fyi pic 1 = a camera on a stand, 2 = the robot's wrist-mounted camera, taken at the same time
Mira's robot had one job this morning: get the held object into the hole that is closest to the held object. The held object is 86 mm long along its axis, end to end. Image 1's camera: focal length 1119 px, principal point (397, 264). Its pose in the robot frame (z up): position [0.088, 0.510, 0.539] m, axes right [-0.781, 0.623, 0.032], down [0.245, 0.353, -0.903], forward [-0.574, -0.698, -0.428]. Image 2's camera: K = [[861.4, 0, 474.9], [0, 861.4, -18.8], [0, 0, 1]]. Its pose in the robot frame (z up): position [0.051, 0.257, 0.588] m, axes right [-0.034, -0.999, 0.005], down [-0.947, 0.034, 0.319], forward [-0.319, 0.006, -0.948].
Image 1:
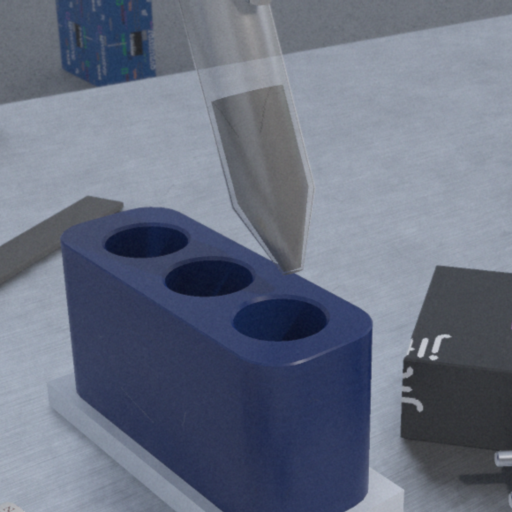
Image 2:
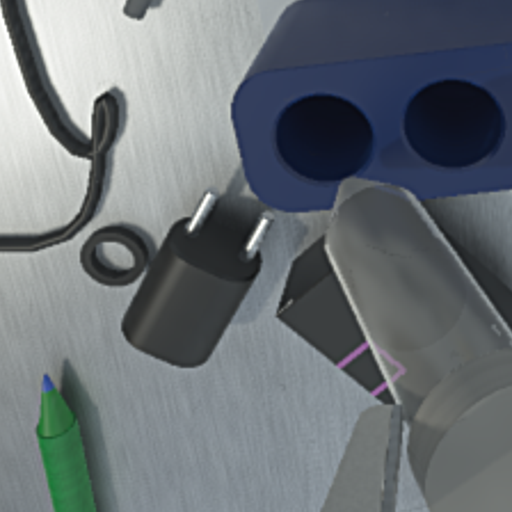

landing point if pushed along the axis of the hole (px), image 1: (293, 298)
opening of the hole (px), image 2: (324, 140)
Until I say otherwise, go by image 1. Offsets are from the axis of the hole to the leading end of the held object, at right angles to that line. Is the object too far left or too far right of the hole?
right
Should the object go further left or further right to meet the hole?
left
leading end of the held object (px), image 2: (350, 188)
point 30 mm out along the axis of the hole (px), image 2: (300, 211)
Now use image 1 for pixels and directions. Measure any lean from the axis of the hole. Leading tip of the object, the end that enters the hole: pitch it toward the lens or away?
Away
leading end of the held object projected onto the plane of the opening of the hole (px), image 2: (354, 170)
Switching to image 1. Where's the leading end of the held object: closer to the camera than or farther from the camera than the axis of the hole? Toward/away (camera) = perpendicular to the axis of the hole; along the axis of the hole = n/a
farther
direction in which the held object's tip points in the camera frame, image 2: [-0.40, -0.26, 0.88]
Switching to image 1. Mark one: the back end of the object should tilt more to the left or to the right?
right
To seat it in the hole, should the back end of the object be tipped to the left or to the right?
right
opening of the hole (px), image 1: (280, 316)
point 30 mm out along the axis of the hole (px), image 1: (278, 208)
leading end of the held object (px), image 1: (292, 272)
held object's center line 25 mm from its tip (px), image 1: (269, 179)
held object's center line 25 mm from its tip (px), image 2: (382, 243)
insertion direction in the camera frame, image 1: [-0.03, 0.90, 0.43]
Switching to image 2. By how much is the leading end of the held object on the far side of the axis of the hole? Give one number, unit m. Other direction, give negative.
0.0059
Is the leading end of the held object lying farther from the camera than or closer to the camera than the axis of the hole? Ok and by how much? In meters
0.0059 m farther
